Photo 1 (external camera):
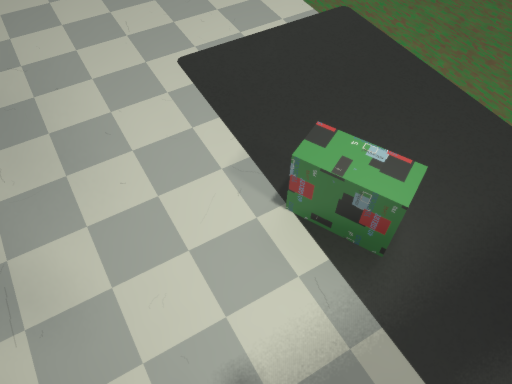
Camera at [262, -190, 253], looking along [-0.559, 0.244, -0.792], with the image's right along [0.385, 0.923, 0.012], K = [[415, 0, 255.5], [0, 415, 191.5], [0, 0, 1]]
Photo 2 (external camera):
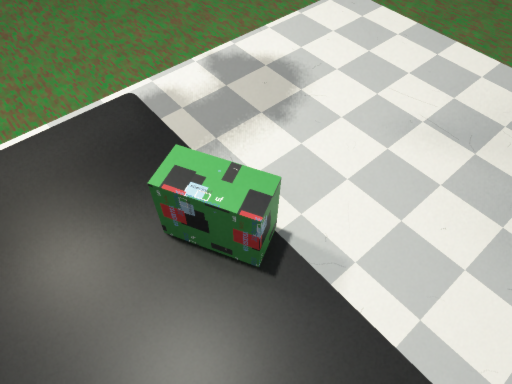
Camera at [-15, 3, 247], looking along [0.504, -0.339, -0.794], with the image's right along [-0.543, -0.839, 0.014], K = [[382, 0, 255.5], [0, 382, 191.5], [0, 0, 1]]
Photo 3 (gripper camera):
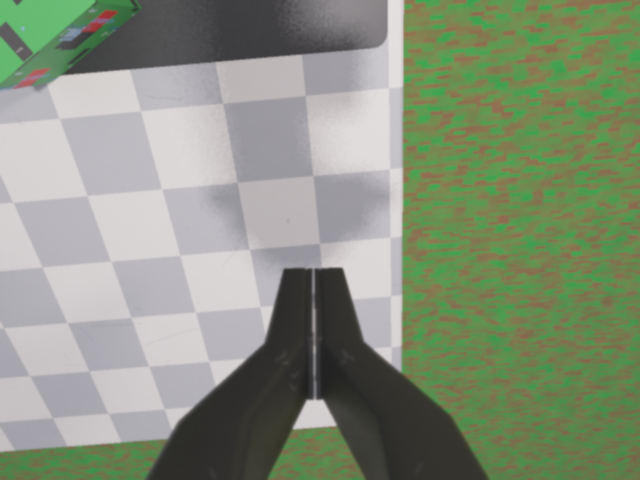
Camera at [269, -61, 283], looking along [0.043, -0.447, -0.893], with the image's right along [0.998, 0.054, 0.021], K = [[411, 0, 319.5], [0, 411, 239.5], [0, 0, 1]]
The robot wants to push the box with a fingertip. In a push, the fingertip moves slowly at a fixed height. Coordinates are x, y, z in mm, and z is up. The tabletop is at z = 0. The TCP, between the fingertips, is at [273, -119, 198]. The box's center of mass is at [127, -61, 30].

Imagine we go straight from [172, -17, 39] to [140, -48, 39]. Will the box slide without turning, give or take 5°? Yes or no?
Yes
